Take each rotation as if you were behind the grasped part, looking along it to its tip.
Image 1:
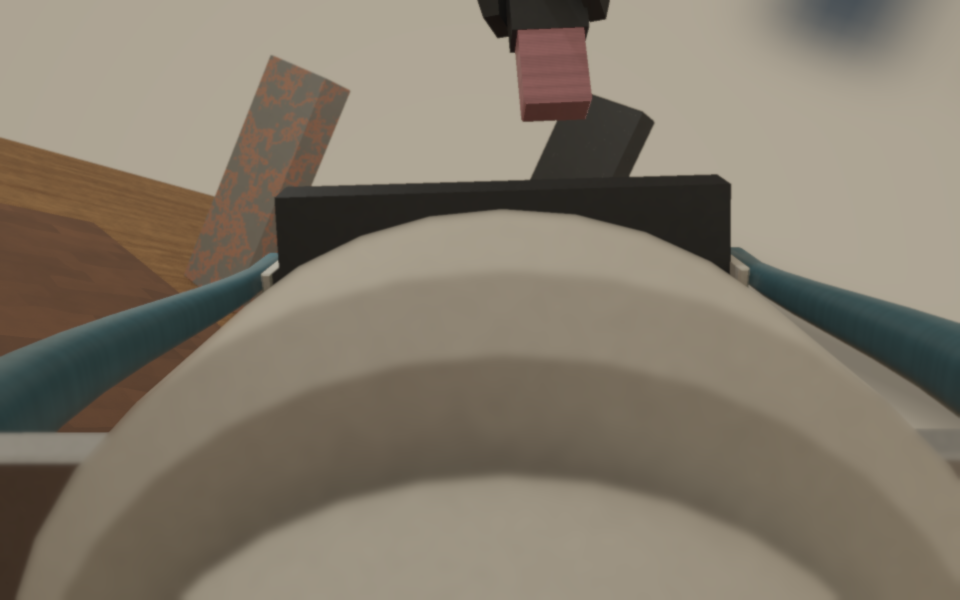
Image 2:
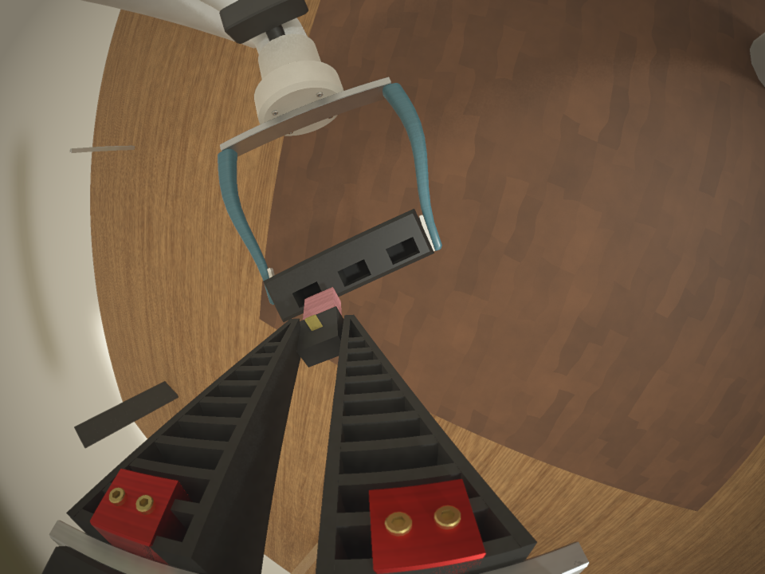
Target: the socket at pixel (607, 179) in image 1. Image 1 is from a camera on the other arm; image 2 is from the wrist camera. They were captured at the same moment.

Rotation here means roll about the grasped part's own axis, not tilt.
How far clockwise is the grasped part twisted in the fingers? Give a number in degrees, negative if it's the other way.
-19
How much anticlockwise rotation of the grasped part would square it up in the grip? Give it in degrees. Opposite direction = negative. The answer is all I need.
-19
